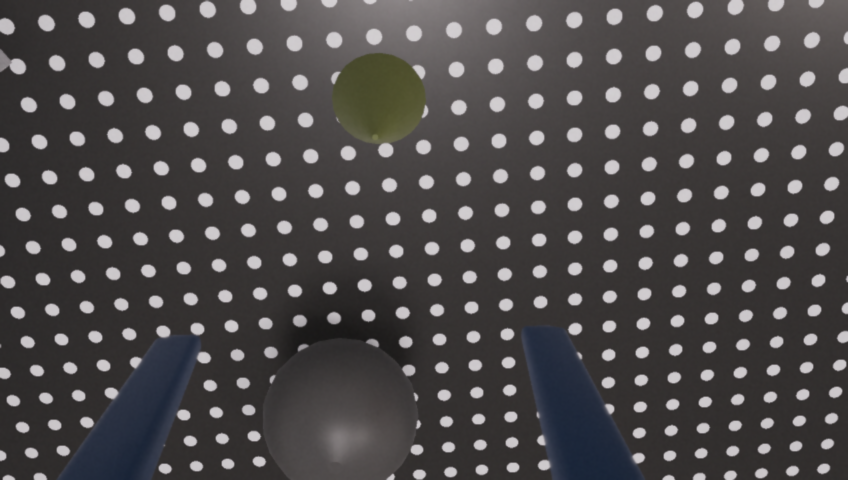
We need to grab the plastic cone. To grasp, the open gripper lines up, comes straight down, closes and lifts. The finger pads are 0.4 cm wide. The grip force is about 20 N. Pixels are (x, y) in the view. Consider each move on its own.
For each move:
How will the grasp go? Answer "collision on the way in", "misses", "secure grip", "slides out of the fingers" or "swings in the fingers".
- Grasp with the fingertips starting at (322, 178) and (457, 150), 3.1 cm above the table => misses
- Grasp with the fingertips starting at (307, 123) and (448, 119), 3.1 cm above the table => secure grip
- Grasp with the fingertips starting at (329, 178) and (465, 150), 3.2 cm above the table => misses
